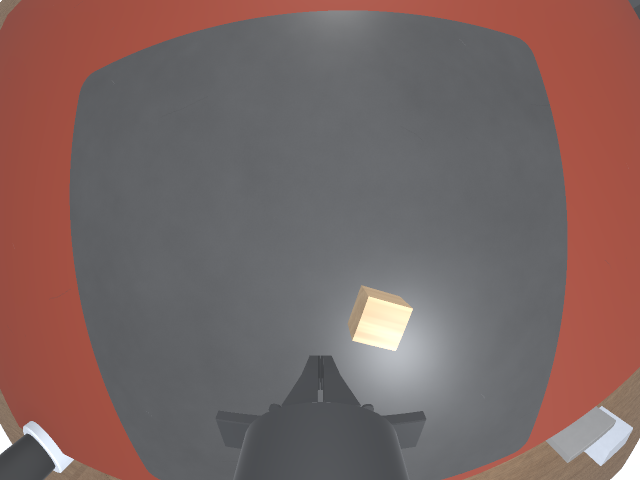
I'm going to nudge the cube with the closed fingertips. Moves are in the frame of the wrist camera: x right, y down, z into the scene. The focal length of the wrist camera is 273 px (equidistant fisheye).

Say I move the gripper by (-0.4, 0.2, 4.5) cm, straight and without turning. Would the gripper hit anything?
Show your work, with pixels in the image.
Path of the gripper's tip: (320, 360) to (315, 337)
Height above the table: 1.2 cm to -3.4 cm
After 1.2 cm, a finger hits the table at (320, 359).
Answer: Yes.
